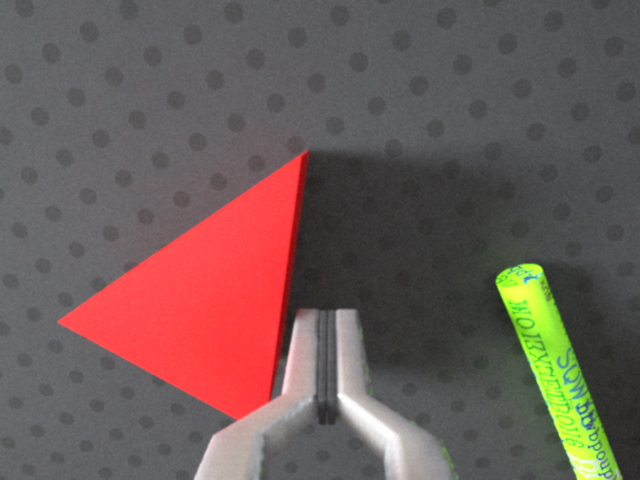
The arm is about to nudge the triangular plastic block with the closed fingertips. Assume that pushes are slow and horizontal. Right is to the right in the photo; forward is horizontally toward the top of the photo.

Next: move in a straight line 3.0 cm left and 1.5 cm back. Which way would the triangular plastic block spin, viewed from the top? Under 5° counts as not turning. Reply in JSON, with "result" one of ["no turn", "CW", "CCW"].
{"result": "CW"}
